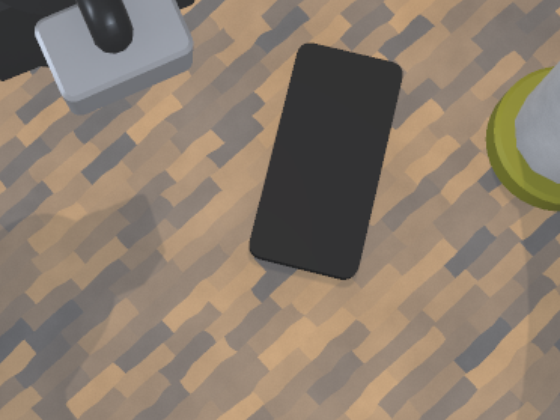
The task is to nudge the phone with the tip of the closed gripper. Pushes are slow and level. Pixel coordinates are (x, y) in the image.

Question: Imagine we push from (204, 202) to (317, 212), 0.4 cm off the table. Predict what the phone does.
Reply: It slides, and turns counterclockwise by about 25° (seen from above).
